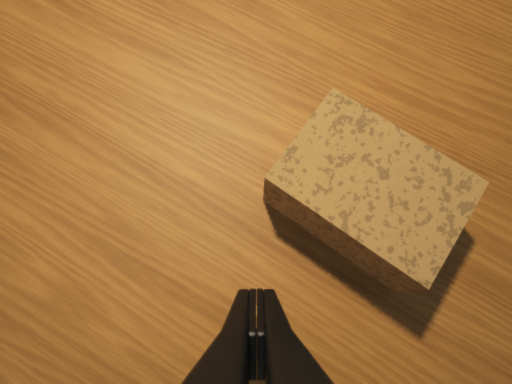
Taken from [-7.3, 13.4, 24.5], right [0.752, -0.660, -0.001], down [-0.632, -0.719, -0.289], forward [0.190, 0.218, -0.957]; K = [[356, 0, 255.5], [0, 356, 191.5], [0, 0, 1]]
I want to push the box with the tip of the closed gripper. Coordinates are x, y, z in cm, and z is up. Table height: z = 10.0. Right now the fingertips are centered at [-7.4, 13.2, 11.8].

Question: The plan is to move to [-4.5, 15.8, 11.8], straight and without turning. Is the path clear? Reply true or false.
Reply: false
